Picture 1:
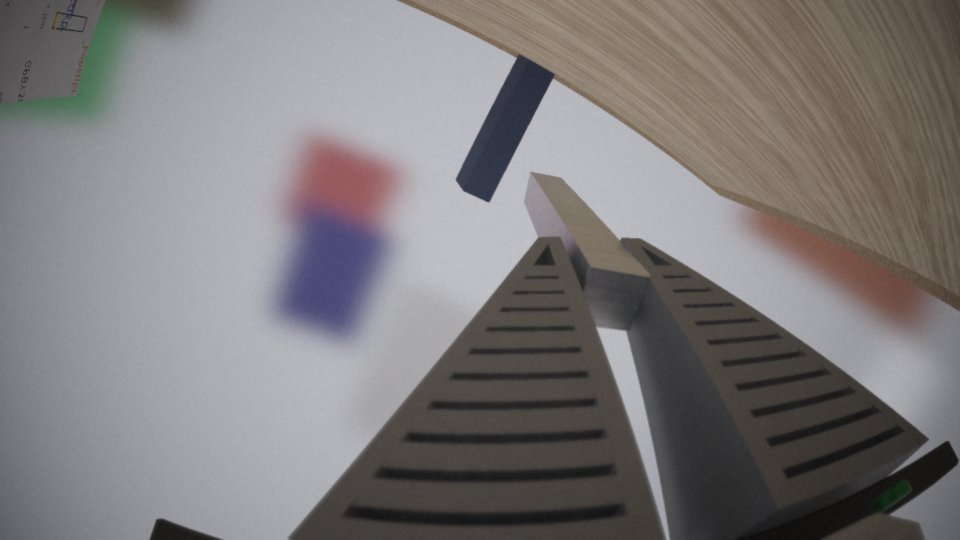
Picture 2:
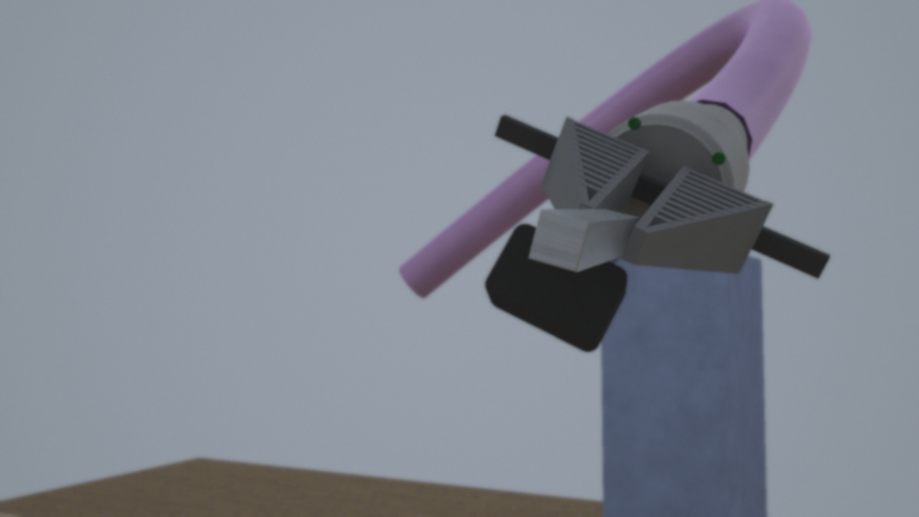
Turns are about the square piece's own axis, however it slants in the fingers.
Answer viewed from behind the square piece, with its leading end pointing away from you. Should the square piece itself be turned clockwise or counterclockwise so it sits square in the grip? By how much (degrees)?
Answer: counterclockwise, 9.8°
